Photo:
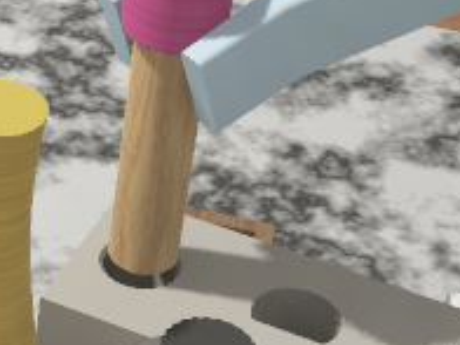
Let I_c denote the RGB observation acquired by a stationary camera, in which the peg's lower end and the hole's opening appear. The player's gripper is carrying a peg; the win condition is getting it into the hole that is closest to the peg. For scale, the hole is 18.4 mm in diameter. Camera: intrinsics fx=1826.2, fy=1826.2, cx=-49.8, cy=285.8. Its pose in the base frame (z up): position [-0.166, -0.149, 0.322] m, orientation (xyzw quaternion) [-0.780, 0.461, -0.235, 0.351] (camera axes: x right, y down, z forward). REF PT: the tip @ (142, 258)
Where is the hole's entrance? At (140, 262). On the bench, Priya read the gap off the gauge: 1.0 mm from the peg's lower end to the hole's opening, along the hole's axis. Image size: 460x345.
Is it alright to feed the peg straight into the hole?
Yes. It's lined up and straight, so push it straight in.
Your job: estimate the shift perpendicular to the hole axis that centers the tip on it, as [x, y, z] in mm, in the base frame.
[-0.3, 0.3, 0.0]
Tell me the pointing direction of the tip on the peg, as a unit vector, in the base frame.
[0.00, 0.00, -1.00]
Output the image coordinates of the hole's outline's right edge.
(177, 267)
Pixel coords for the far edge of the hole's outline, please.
(143, 239)
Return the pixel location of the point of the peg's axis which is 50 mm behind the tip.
(165, 90)
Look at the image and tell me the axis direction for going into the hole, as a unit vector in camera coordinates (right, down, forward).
[-0.04, 0.77, 0.64]
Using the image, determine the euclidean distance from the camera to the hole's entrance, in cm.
45.6 cm
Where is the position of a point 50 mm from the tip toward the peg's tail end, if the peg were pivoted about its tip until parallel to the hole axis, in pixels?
(166, 90)
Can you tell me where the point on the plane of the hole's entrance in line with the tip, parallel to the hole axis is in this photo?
(141, 261)
